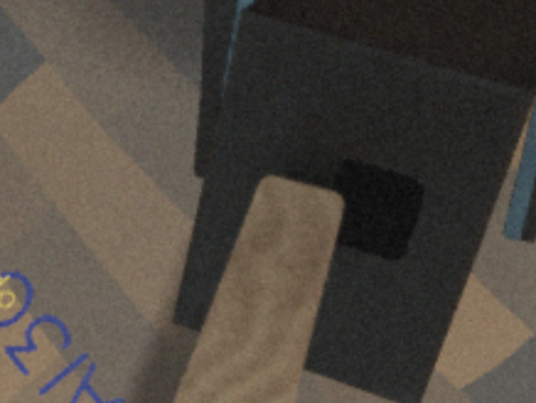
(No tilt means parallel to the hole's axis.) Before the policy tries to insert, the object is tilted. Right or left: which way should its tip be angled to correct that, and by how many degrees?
Right, 7 degrees

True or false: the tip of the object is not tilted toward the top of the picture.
False

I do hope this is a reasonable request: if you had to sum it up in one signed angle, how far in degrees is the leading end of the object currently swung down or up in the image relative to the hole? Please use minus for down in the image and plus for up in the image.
+7°

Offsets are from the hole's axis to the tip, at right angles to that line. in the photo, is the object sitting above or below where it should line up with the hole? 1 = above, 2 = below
2

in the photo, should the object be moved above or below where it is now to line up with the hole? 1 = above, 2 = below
1

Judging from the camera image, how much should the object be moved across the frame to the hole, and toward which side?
9 mm toward the right

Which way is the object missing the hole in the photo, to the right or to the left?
It's missing it to the left.
